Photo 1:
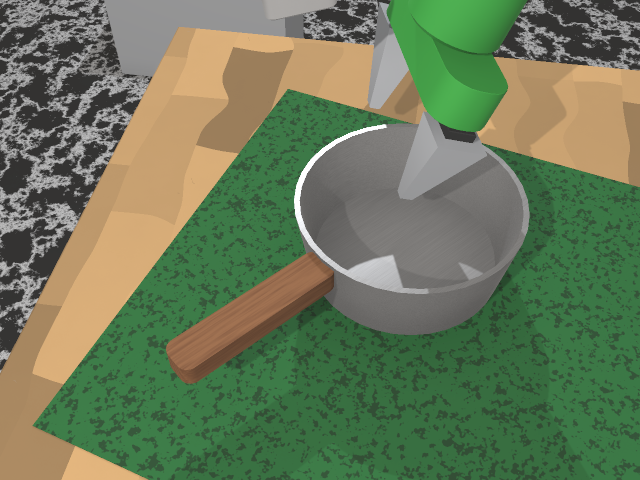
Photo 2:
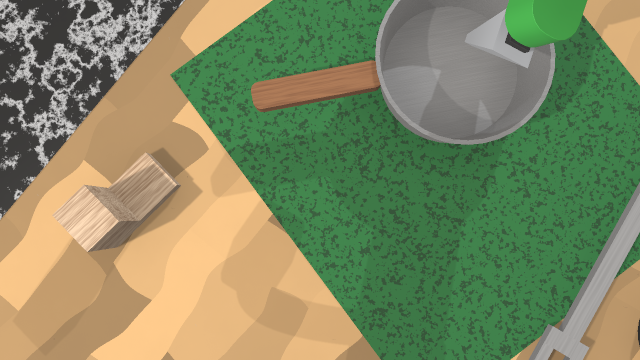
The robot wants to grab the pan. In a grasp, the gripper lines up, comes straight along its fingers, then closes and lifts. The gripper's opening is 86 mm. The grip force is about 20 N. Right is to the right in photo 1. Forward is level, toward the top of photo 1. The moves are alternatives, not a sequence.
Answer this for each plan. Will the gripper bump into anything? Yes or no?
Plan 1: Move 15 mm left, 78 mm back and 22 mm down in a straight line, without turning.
Yes
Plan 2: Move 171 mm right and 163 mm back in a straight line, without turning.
Yes
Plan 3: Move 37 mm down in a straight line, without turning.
Yes
